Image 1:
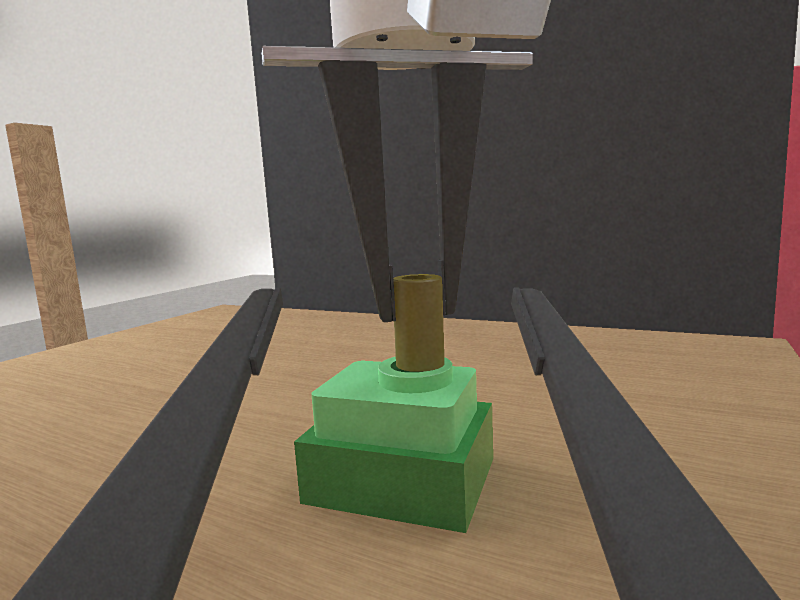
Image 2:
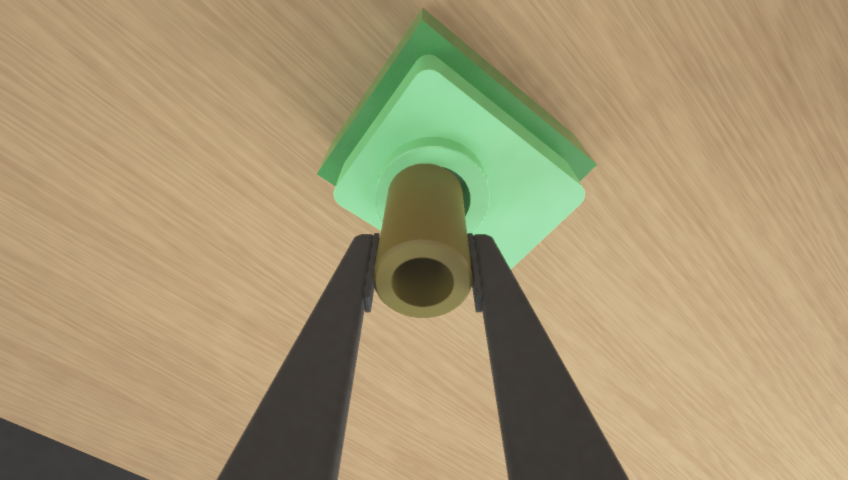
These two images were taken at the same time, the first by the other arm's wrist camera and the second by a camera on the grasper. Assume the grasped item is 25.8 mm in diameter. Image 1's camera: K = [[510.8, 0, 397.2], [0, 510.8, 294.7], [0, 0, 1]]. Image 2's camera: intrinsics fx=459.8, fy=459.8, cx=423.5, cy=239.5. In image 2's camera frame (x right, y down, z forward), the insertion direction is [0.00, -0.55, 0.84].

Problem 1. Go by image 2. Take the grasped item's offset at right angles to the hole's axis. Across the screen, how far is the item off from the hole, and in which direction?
2.6 mm to the left
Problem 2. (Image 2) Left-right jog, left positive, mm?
-2.6 mm
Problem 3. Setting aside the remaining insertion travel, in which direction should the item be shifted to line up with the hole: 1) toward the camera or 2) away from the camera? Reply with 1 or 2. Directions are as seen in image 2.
2
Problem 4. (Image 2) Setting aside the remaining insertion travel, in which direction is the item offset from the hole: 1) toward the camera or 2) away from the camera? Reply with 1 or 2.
1
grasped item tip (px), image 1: (420, 363)
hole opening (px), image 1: (414, 364)
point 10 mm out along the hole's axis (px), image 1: (414, 346)
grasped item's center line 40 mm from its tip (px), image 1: (417, 289)
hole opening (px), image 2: (432, 200)
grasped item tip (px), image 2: (425, 198)
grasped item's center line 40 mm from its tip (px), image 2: (423, 268)
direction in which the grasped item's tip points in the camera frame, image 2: [0.01, -0.55, 0.84]
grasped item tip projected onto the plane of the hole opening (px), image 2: (425, 197)
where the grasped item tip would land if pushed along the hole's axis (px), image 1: (420, 364)
